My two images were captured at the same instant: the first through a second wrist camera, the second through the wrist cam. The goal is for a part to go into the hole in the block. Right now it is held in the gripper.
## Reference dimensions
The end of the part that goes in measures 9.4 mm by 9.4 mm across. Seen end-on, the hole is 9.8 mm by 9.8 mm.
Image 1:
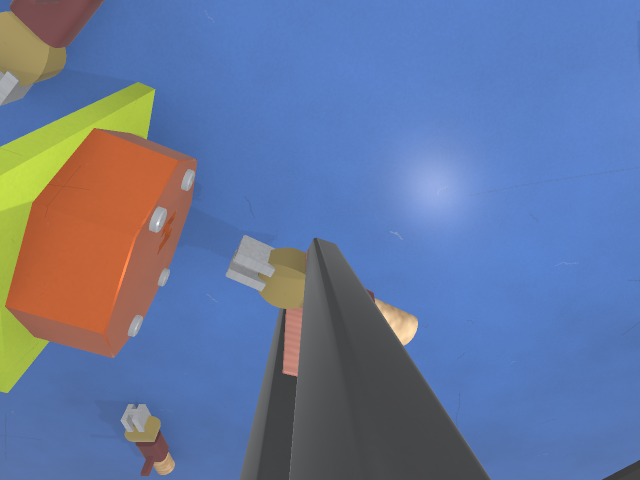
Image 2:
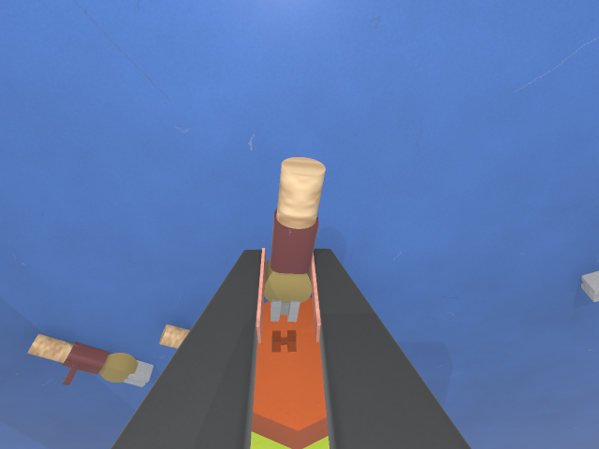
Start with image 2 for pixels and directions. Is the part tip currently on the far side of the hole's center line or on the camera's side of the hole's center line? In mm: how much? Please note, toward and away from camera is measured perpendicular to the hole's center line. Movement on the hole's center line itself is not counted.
0 mm
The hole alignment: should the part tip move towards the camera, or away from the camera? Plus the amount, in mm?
0 mm
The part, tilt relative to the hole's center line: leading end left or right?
Left
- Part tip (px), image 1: (234,254)
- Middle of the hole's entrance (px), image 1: (167,231)
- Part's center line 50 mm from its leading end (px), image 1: (378,318)
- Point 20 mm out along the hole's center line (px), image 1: (236,255)
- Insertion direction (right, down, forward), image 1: [-0.92, -0.34, -0.20]
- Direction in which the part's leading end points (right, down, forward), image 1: [-0.87, -0.42, -0.25]
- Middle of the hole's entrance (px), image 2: (284,340)
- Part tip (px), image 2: (283,311)
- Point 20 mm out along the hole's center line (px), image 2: (283,310)
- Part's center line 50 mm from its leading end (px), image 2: (298,201)
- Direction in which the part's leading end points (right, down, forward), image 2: [-0.11, 0.77, 0.63]
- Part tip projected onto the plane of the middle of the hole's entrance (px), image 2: (284,340)
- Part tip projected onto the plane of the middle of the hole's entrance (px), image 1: (167,231)
